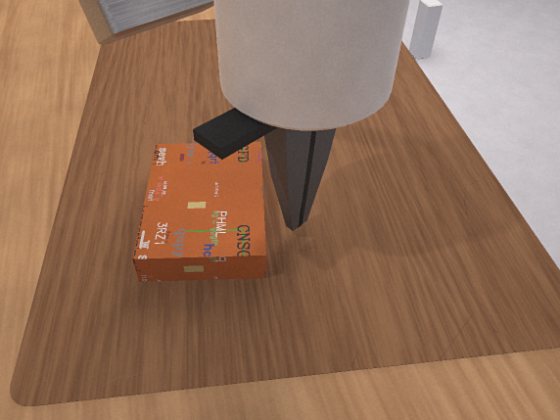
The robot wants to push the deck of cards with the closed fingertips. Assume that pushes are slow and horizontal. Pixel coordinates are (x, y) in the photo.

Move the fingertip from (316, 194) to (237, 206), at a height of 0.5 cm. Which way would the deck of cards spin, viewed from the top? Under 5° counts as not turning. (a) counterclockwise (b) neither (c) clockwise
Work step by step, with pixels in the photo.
In the photo, it goes mostly left.
The center of mass is at (206, 204). Projected to the push's height, it's at (206, 210).
The push's line passes through the center of mass.
Pushing left, through the center of mass, slides it with almost no turn.
Answer: b
